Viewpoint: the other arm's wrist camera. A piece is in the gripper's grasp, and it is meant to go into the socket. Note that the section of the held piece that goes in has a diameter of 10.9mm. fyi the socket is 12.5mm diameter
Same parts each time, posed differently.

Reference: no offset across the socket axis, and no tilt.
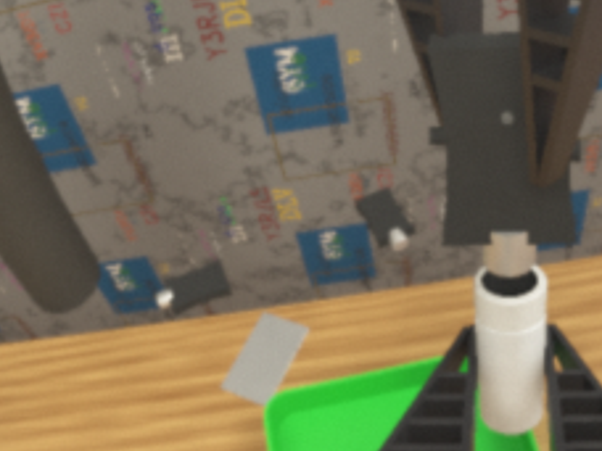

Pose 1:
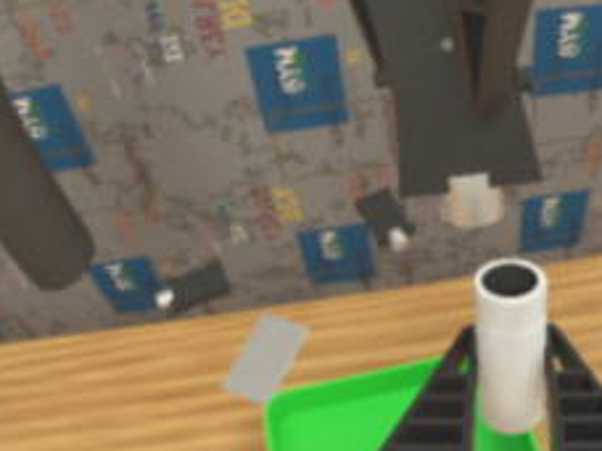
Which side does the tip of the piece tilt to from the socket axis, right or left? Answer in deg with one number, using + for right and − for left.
6.0

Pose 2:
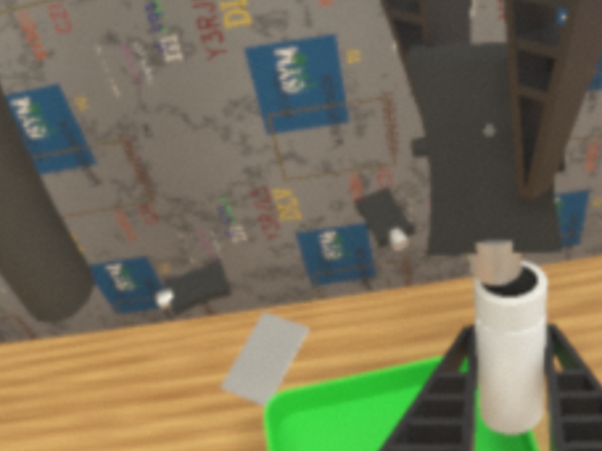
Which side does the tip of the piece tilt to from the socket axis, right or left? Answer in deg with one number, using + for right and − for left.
0.7

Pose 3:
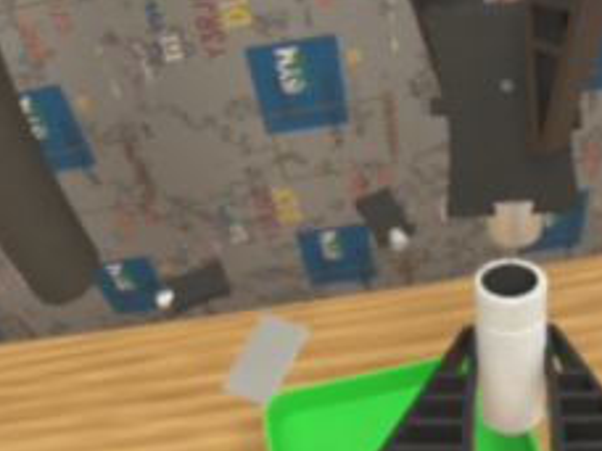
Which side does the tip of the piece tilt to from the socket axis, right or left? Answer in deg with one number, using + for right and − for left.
1.9

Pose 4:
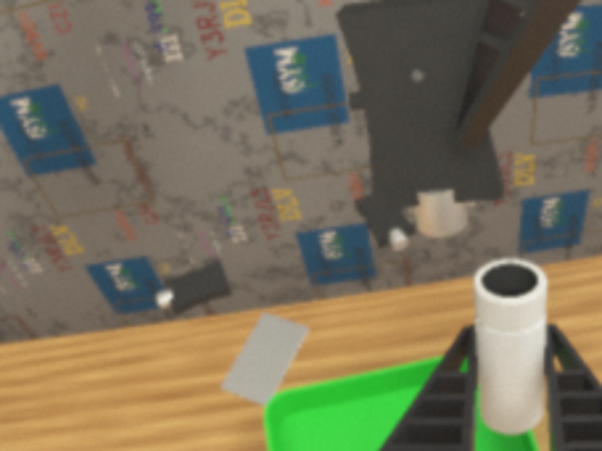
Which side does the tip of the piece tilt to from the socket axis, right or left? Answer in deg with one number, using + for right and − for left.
3.9

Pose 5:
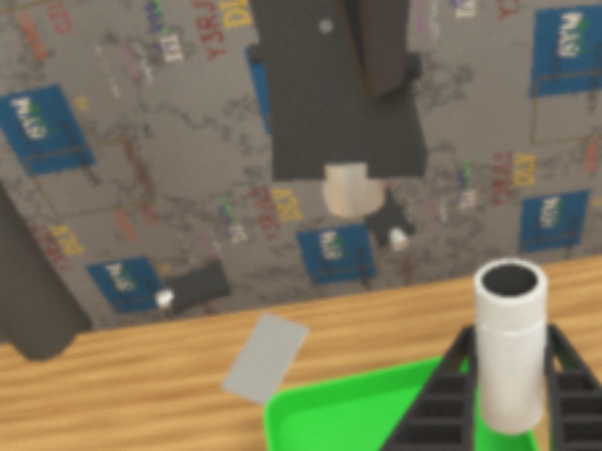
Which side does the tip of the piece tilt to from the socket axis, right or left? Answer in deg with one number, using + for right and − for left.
0.0

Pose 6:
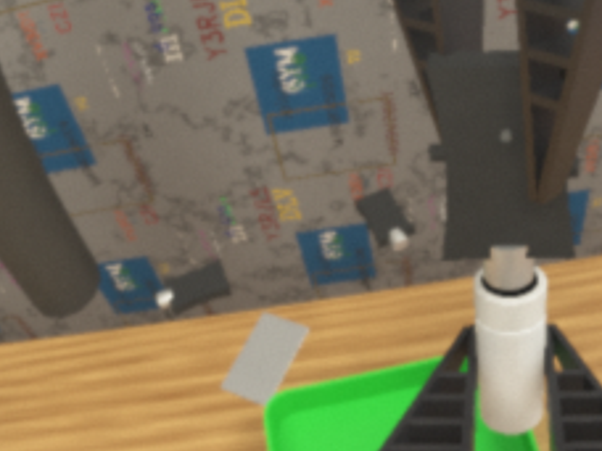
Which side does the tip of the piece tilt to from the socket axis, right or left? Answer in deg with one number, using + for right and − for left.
0.3

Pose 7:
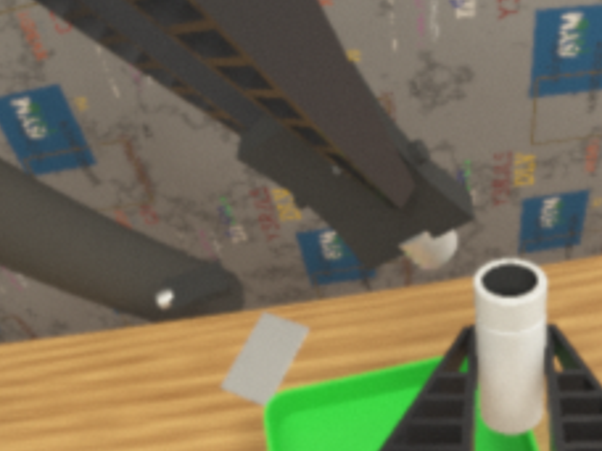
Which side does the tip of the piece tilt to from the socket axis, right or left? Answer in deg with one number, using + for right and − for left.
29.5
